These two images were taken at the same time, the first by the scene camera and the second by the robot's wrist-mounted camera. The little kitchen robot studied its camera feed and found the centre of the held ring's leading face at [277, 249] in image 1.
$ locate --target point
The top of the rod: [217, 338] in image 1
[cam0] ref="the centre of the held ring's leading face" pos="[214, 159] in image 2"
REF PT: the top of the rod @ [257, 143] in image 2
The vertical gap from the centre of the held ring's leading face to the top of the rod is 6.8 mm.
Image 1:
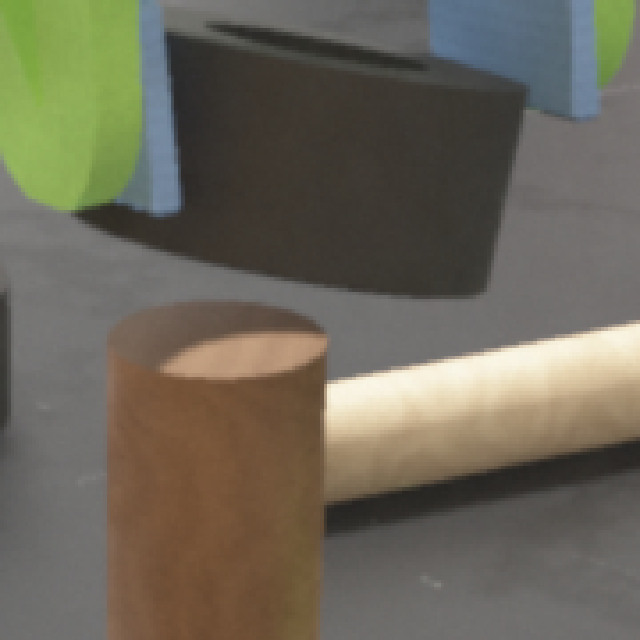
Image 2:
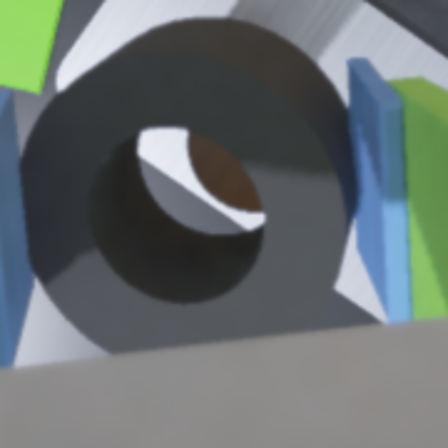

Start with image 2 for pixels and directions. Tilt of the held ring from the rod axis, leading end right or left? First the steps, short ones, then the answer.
Leading end at [214, 159]
10 mm back along its center line: [191, 192]
If it were straight, that would be at [214, 183]
The difference has a component of 22.4 px left
At about 9.33 px/mm, that's 22.4 / 9.33 = 2.4 mm
Its rear end leans asin(2.4 / 10) = 14° that way, so its leading end points right
So: Right
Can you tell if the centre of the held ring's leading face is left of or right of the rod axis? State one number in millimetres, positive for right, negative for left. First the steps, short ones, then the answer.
Leading end at [214, 159], rod at [257, 143]
Gap along the axis ≈ 6.8 mm
Pushed straight on, it lands at [215, 145]
Its miss has a component of 42.6 px left
Scale that way ≈ 8.0 px/mm
Offset = 42.6 / 8.0 = 5.3 mm
So: -5.3
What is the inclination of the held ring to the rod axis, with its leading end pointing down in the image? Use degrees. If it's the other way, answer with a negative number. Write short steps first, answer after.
Leading end at [214, 159]
10 mm back along its center line: [191, 192]
If it were straight, that would be at [214, 183]
The difference has a component of 10.0 px down in the image
At about 9.23 px/mm, that's 10.0 / 9.23 = 1.1 mm
Its rear end leans asin(1.1 / 10) = 6° that way, so its leading end points up in the image
So: -6
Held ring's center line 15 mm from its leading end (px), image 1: [313, 65]
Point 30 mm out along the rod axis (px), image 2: [270, 219]
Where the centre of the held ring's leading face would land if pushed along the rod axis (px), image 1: [275, 328]
